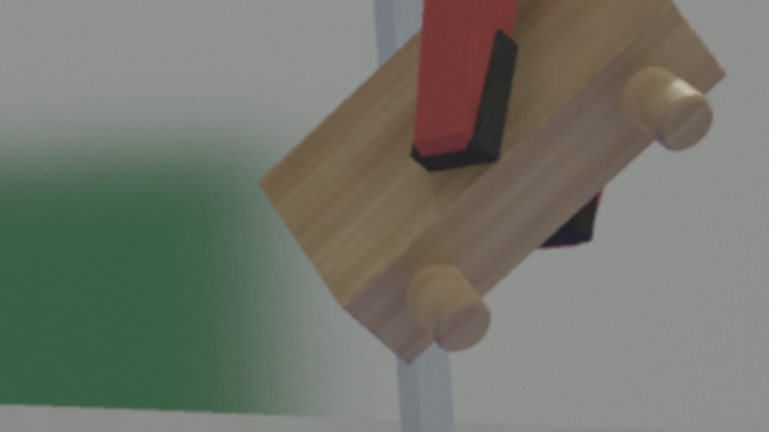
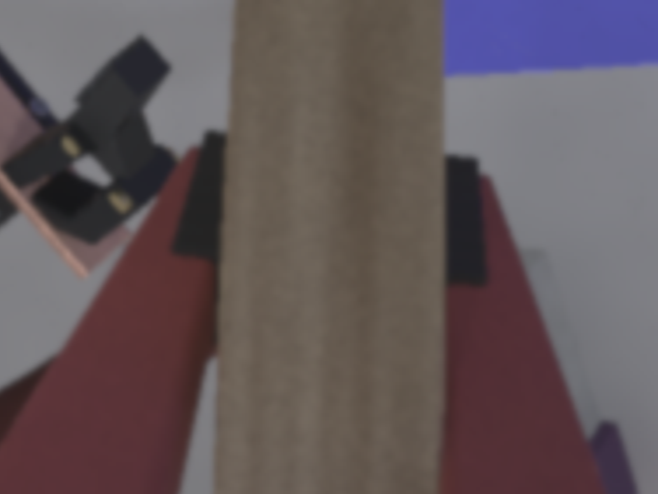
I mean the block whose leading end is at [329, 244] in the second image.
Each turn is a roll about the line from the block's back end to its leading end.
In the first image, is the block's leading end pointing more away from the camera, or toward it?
Toward
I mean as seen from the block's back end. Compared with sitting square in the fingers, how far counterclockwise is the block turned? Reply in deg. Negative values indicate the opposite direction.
+5
